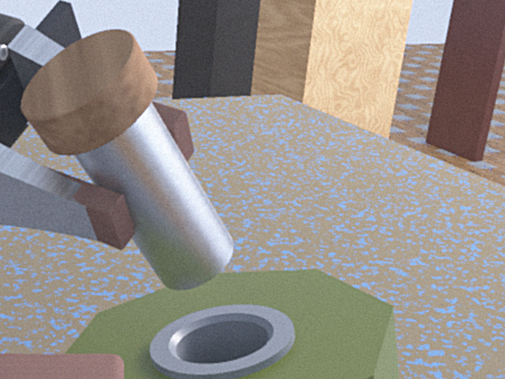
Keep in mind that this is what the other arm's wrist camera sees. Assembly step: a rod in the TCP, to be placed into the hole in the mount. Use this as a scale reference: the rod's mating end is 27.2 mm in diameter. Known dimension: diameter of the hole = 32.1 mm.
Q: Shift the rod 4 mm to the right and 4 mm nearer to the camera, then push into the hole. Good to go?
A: No. Tilt the rod's rear end 17.5 deg to the right and 17.0 deg further from the camera, pivoting on its tip. Then make that move, and guide it straight in.
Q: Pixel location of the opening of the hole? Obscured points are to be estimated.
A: x=220, y=337
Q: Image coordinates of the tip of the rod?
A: x=195, y=259
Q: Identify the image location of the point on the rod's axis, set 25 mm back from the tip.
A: x=161, y=205
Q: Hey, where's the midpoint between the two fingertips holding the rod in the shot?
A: x=154, y=181
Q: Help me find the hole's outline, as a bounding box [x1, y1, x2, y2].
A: [174, 315, 267, 360]
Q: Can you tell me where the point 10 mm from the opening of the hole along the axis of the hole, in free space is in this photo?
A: x=216, y=311
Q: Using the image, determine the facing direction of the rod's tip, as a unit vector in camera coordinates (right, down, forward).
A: [0.48, 0.59, 0.65]
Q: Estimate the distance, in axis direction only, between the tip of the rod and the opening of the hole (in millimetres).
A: 28
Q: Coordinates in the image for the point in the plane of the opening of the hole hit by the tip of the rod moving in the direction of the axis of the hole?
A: x=209, y=334
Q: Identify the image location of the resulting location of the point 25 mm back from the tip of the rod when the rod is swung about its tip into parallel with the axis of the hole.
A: x=182, y=186
